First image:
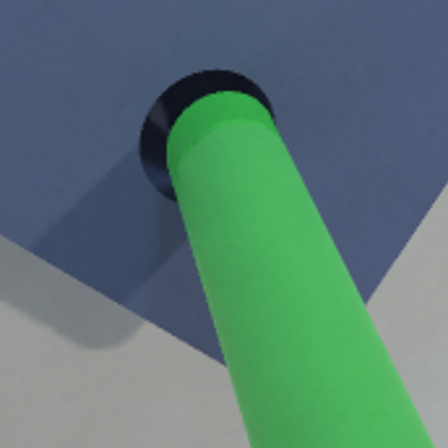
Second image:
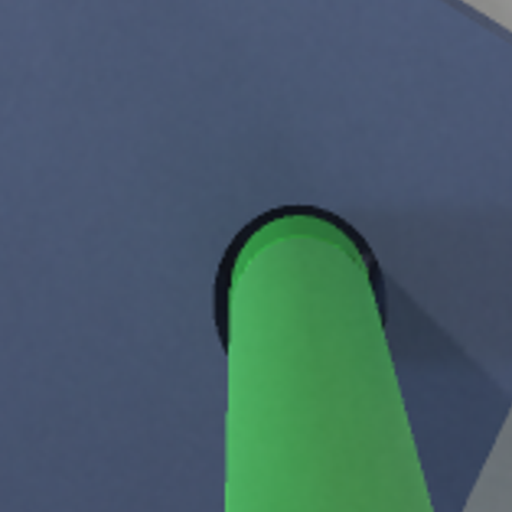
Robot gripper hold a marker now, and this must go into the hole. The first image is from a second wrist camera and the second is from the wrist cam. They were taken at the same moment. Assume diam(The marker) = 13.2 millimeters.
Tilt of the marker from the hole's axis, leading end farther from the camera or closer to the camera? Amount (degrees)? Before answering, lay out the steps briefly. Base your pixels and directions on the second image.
If it were straight, the marker would be seen about 15° from end-on
It's seen about 15° from end-on
Its rear end leans 15 - 15 = 0°
=> 0 degrees

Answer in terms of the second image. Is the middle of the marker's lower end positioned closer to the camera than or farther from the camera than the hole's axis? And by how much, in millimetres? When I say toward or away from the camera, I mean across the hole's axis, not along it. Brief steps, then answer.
The second image: leading end at [300, 291], hole at [299, 301]
The first image: leading end at [220, 142], hole at [208, 138]
Let g be the gap along the axis, d the offset away from the second image's camera, and s the offset to the right in the second image
s ≈ 0.1 mm
In the second image it looks -0.9 mm out along the axis: 0.27 g + 0.96 d = -0.9
In the first image it looks 1.0 mm out along the axis: 0.48 g - 0.31 d + 0.82 s = 1.0
Solving: g = 1.1 mm, d = -1.2 mm
=> 1.2 mm closer
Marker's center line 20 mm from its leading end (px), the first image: [257, 237]
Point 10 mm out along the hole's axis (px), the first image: [224, 180]
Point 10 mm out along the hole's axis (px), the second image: [303, 337]
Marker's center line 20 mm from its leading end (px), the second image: [309, 364]
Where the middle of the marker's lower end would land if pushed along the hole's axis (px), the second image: [299, 287]
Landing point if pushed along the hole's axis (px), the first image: [218, 138]

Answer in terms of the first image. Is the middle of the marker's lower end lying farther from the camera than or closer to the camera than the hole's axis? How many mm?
0.5 mm farther
